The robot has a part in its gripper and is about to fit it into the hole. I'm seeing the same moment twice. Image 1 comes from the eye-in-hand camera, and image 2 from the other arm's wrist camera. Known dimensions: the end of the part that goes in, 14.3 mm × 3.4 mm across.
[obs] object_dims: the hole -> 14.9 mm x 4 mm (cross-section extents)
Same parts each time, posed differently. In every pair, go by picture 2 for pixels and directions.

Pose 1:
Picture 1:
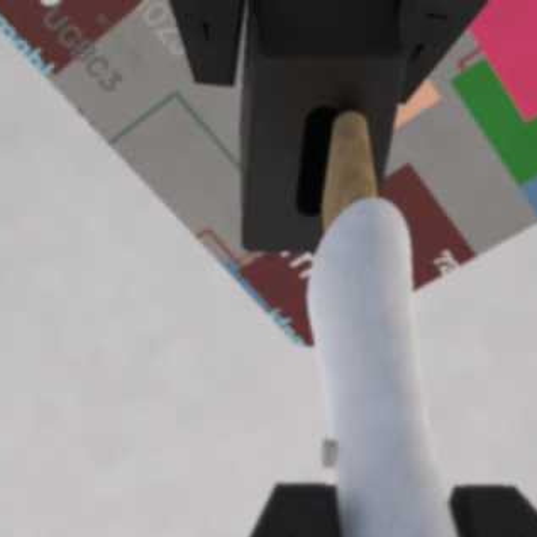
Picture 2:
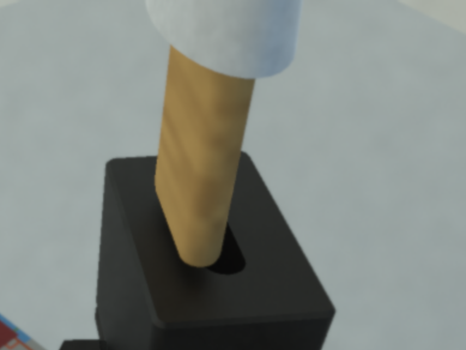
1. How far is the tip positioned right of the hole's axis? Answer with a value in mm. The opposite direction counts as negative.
-2.2
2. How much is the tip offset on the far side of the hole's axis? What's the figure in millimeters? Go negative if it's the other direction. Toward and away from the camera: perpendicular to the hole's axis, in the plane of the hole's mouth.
-1.7

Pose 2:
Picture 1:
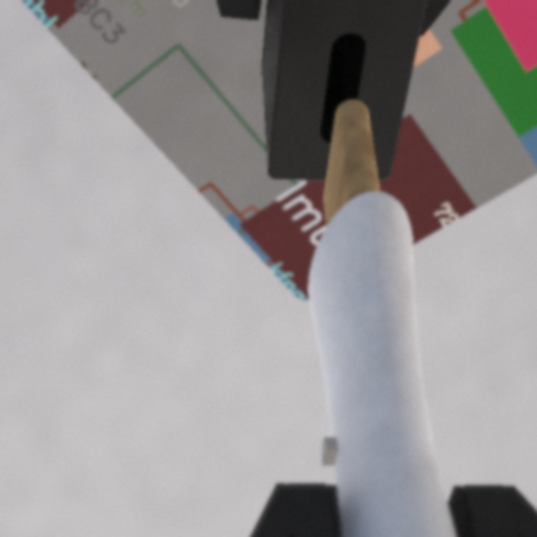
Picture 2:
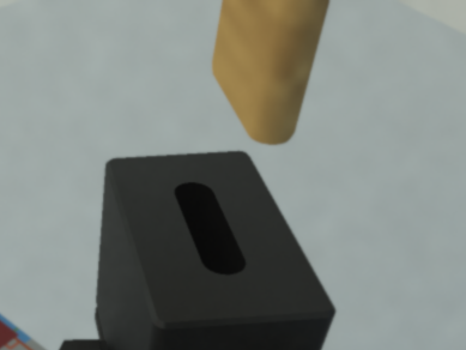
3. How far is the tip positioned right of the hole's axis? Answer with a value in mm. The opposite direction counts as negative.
1.4
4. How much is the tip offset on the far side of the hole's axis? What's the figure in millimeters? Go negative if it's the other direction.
-0.9

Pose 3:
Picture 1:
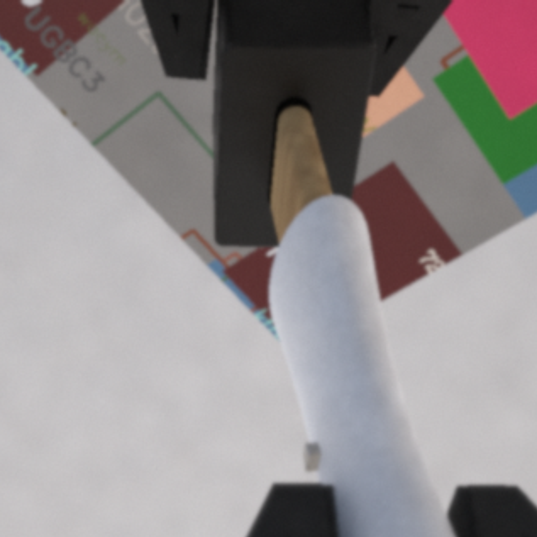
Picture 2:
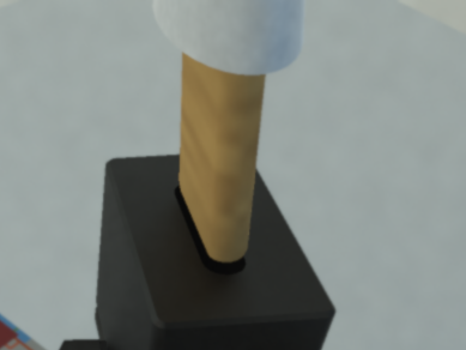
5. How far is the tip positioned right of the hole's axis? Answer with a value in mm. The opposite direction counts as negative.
0.1
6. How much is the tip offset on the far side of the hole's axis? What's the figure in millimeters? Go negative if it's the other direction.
-0.2

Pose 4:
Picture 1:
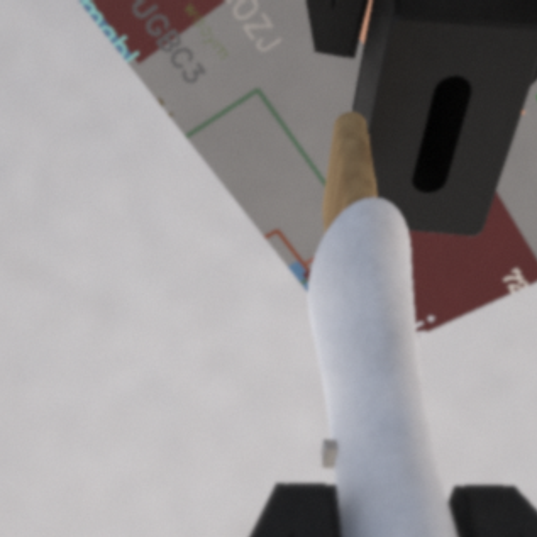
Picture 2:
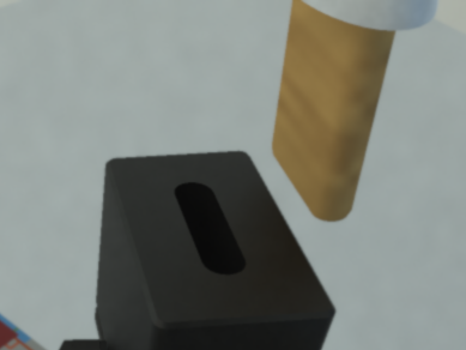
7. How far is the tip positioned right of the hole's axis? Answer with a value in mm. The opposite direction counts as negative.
8.1
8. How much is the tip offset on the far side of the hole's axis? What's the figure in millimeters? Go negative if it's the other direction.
7.0

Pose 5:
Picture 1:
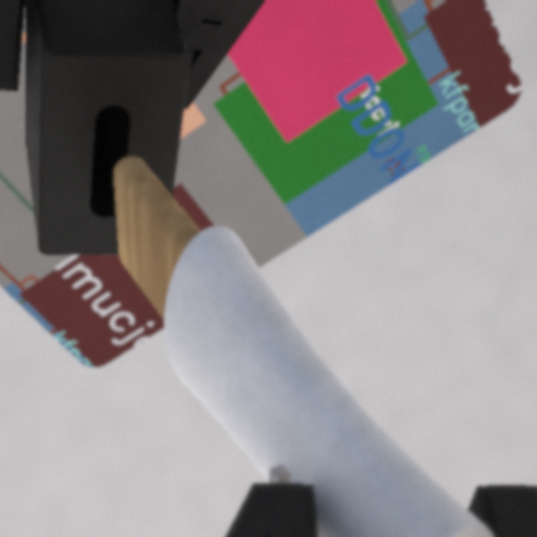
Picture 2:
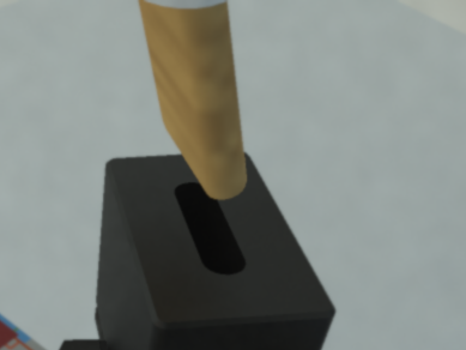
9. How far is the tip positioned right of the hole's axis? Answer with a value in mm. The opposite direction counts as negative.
-1.6
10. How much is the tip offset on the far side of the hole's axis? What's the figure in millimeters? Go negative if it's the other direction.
0.3

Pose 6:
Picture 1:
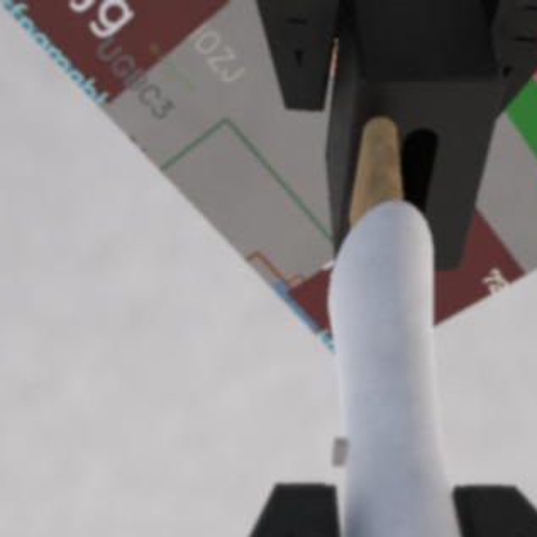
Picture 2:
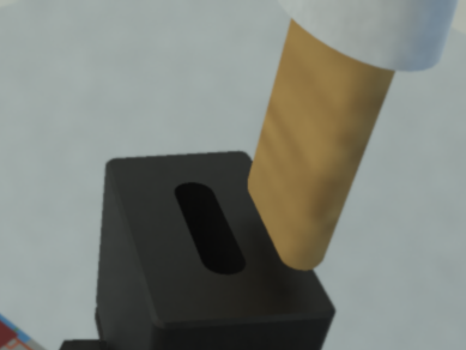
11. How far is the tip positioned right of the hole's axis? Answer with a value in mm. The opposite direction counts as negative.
6.4
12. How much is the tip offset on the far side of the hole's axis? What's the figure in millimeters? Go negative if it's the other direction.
-1.2
